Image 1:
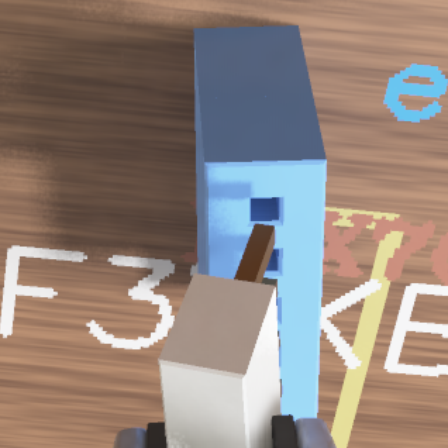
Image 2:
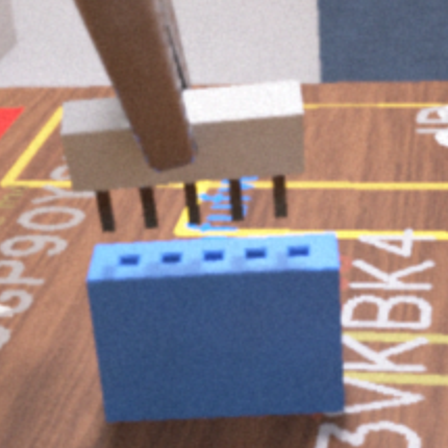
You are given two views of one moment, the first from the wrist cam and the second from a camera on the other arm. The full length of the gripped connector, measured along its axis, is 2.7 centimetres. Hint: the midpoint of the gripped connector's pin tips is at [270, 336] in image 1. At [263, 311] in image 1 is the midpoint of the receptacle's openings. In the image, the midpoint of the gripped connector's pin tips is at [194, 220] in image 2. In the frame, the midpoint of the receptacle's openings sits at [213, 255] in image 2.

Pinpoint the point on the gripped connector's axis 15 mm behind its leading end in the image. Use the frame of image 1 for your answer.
[240, 428]

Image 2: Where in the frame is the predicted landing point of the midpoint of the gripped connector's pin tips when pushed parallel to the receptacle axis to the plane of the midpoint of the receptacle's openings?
[197, 256]

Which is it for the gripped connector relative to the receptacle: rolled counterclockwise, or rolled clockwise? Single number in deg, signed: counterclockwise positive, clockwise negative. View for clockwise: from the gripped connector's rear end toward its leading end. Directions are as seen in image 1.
+3

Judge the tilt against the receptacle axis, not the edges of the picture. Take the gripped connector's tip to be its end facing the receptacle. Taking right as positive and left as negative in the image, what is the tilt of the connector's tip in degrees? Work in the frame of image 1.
18°

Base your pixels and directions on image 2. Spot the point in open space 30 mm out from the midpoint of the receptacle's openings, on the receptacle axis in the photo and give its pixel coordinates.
[199, 105]

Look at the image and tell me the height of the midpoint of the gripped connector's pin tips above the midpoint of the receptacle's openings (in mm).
7.4 mm

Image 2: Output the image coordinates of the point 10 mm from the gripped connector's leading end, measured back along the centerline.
[189, 180]

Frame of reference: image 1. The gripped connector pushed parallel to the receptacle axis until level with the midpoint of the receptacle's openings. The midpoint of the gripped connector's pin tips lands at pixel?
[265, 294]

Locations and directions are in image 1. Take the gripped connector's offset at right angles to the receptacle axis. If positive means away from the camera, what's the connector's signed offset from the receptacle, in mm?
-2.8 mm

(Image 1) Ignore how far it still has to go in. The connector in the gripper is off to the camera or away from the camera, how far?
To the camera, 2.8 mm.

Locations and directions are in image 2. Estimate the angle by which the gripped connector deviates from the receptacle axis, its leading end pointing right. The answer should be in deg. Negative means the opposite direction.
+1
